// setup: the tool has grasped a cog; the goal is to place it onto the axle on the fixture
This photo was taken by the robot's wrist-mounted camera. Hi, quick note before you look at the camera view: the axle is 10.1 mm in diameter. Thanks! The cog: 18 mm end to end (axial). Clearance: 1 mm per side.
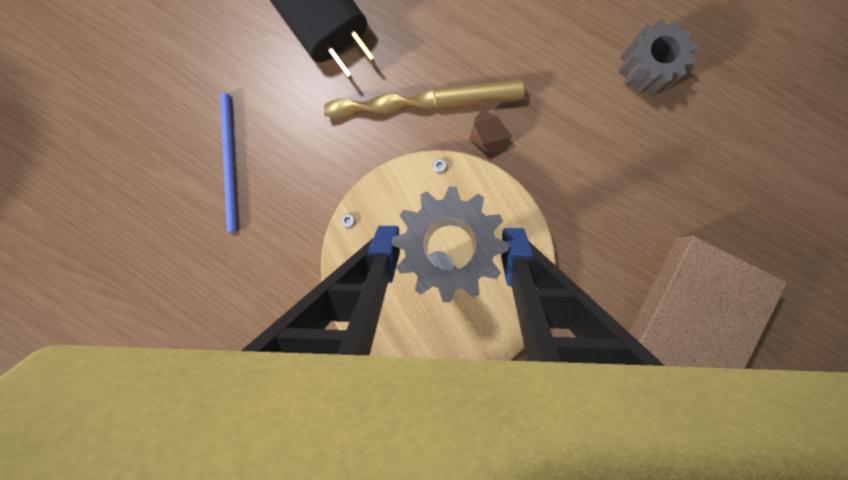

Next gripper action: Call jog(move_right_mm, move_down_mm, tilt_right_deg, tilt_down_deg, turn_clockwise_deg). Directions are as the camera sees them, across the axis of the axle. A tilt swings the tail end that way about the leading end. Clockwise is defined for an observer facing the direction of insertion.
jog(-3.9, 4.6, 1, 1, 0)
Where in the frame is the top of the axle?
(438, 265)
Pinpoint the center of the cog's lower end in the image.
(450, 248)
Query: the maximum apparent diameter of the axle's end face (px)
30 px
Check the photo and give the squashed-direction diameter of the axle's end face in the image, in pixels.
29 px
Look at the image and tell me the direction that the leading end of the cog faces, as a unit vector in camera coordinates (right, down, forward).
[0.06, 0.07, 1.00]
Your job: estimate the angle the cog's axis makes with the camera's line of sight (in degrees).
3°
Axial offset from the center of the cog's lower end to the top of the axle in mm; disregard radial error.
Hard to tell when looking along the axis: roughly 24 to 41 mm. A side view would help.
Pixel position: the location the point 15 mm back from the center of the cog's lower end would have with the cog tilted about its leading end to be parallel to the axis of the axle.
(450, 245)
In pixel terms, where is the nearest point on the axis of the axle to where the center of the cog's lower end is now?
(435, 265)
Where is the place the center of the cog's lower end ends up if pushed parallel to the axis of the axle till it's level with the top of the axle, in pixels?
(450, 252)
